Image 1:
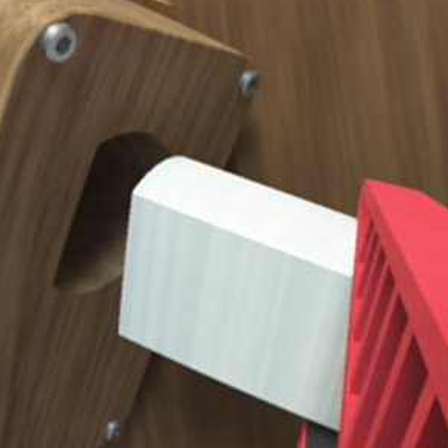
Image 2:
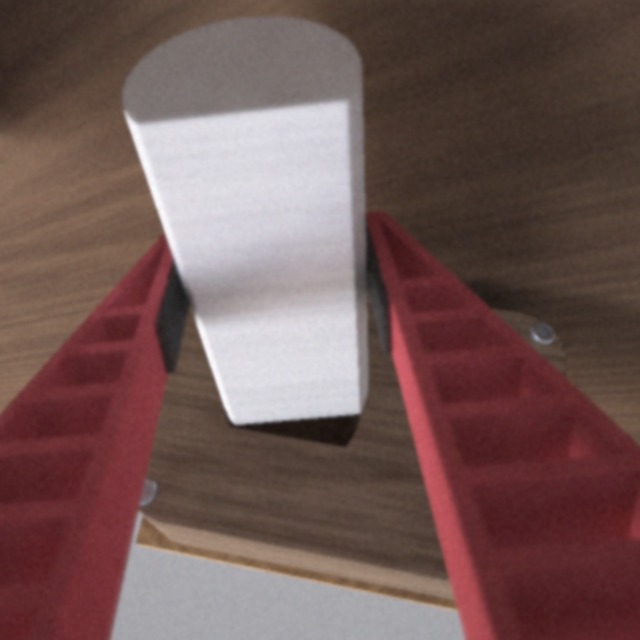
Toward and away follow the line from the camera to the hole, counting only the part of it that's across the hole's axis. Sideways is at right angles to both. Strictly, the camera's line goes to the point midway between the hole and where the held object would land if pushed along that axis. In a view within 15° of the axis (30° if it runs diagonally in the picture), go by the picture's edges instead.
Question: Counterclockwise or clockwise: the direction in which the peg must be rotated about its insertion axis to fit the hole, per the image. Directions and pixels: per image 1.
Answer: clockwise
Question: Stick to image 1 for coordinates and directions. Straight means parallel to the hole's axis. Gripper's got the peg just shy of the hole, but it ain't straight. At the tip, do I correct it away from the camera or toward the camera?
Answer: Away
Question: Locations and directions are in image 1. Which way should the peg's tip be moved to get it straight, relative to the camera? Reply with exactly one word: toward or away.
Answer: away
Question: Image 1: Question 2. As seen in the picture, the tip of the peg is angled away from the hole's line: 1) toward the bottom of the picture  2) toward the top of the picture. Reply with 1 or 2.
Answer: 1
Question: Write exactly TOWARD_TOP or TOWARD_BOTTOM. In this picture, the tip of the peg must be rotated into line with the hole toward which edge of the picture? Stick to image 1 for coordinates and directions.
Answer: TOWARD_TOP
